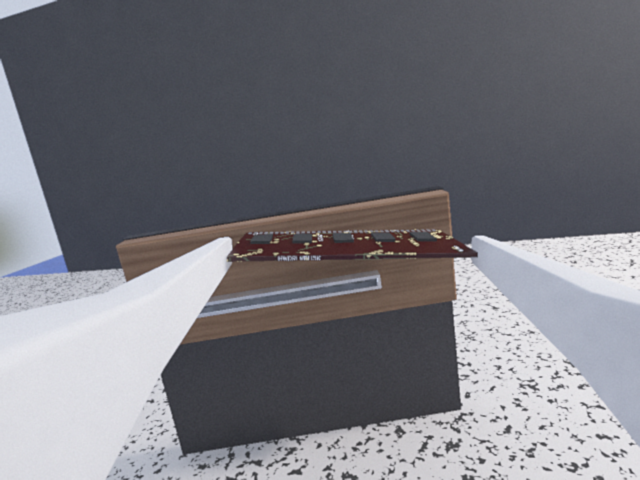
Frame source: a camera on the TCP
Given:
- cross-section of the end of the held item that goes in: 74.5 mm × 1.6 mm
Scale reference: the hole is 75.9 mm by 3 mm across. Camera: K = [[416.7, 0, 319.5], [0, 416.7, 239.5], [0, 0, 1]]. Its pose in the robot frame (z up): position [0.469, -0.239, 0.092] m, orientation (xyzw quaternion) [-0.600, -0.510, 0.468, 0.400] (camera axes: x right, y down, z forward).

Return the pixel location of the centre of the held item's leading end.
(342, 232)

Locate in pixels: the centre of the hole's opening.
(285, 296)

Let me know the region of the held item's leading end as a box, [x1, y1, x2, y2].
[250, 229, 434, 236]

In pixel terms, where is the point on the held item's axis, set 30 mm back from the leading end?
(350, 250)

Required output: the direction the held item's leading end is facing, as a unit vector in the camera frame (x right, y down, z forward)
[-0.03, -0.20, 0.98]

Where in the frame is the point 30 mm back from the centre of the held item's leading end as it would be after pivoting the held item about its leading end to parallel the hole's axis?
(351, 253)

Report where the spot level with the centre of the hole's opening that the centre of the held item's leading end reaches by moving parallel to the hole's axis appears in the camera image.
(342, 231)

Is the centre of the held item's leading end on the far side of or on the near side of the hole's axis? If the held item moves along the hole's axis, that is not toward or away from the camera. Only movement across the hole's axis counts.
near side

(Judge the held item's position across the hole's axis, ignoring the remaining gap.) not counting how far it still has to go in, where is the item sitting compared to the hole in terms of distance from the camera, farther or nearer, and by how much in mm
nearer, 25.3 mm

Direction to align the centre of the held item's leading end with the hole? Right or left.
left

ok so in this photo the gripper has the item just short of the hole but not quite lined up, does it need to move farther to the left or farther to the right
farther to the left

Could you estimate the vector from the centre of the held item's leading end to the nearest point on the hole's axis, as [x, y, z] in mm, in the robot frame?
[0.0, -26.8, -23.3]

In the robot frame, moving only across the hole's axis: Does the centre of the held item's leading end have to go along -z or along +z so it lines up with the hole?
-z

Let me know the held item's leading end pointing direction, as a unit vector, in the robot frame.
[-1.00, 0.01, -0.04]

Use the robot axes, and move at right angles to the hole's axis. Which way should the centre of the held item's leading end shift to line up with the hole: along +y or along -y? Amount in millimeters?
-y, 26.8 mm

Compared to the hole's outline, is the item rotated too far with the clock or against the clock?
with
